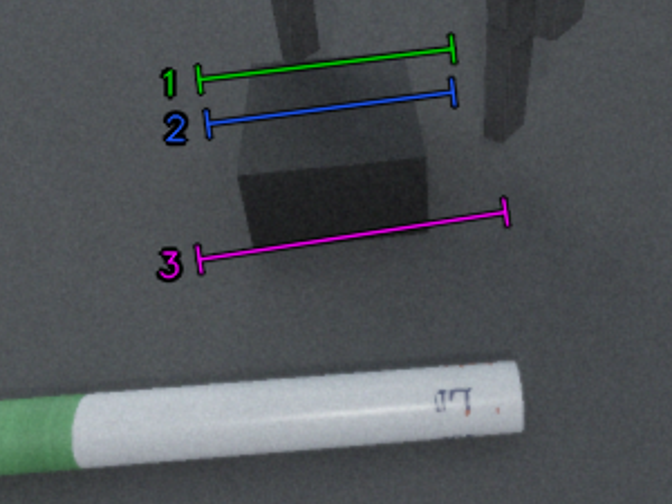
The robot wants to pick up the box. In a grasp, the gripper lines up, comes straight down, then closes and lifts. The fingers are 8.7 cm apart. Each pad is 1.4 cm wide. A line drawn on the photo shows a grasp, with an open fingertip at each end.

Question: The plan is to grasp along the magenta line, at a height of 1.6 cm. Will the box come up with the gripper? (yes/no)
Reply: no
